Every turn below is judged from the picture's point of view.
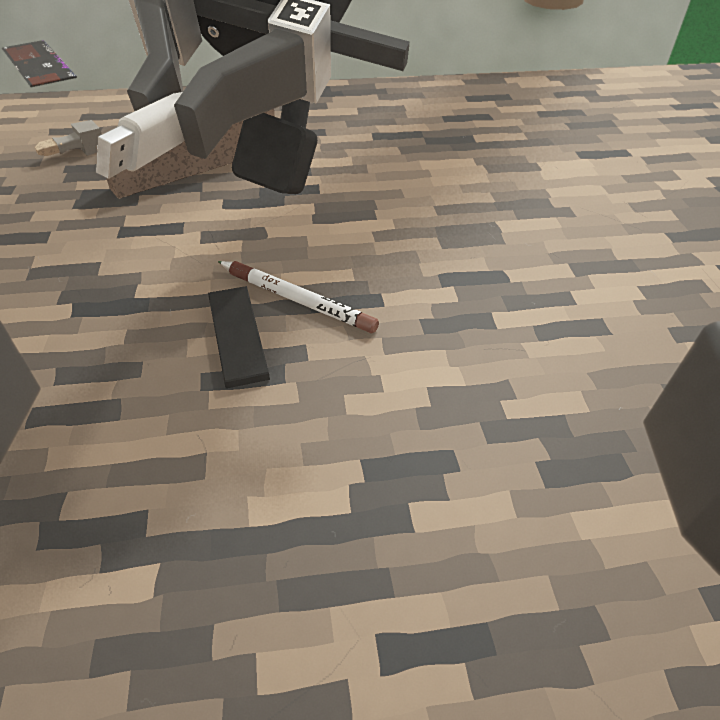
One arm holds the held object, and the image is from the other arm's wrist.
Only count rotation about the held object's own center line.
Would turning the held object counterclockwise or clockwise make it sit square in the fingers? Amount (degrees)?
Counterclockwise, 11 degrees
